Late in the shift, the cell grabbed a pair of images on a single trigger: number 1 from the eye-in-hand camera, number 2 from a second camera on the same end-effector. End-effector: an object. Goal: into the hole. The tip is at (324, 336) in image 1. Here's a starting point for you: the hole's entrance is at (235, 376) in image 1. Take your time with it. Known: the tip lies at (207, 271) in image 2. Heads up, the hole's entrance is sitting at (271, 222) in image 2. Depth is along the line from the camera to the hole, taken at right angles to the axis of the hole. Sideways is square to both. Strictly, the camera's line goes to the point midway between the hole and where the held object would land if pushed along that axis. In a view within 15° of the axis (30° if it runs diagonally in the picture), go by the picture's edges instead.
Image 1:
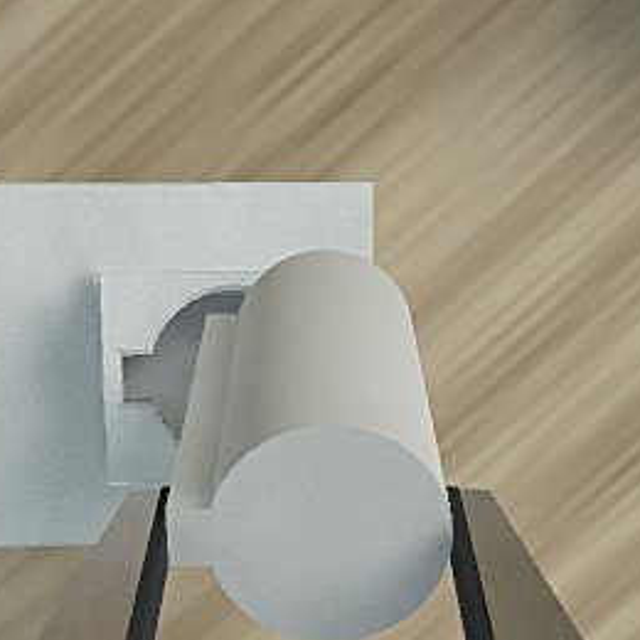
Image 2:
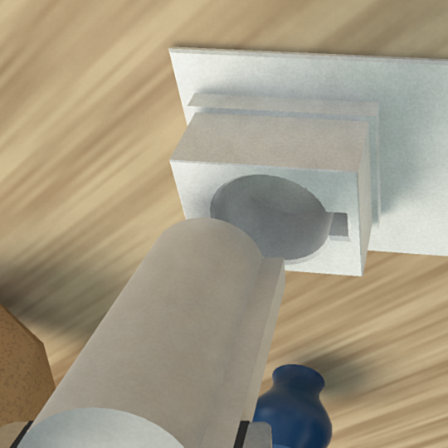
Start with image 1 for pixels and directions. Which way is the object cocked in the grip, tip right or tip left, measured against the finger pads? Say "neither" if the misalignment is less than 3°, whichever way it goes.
neither
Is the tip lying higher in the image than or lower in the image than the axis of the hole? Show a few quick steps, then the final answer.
Tip at (324, 336), hole at (235, 376)
Gap along the axis ≈ 13.3 mm
Pushed straight in, it lands at (315, 336)
Its miss has a component of 40.3 px up in the image
Scale that way ≈ 5.28 px/mm
Offset = 40.3 / 5.28 = 7.6 mm
Answer: Higher
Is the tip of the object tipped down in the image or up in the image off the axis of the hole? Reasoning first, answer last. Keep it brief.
Tip at (324, 336)
50 mm back along its center line: (327, 450)
If it were straight, that would be at (369, 334)
The difference has a component of 116.1 px down in the image
At about 6.86 px/mm, that's 116.1 / 6.86 = 16.9 mm
Its rear end leans asin(16.9 / 50) = 20° that way, so its tip points up in the image
Answer: Up
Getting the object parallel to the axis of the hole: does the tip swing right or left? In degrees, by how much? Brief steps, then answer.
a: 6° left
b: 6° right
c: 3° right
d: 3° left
Tip at (324, 336)
50 mm back along its center line: (327, 450)
If it were straight, that would be at (369, 334)
The difference has a component of 38.0 px left
At about 6.75 px/mm, that's 38.0 / 6.75 = 5.6 mm
Its rear end leans asin(5.6 / 50) = 6° that way, so its tip points right
Answer: a
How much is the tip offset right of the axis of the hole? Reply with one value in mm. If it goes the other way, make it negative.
15.4
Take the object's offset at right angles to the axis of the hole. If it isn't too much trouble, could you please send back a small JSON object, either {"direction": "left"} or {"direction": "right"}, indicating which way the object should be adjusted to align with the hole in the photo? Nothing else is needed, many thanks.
{"direction": "left"}
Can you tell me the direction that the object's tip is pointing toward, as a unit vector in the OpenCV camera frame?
[0.00, -0.47, 0.88]
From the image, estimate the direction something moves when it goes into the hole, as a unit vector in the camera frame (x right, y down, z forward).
[-0.12, -0.14, 0.98]
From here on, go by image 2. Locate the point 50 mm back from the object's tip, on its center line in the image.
(154, 383)
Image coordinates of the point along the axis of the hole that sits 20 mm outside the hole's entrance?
(253, 275)
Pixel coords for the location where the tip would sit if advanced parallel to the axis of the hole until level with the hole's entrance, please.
(221, 236)
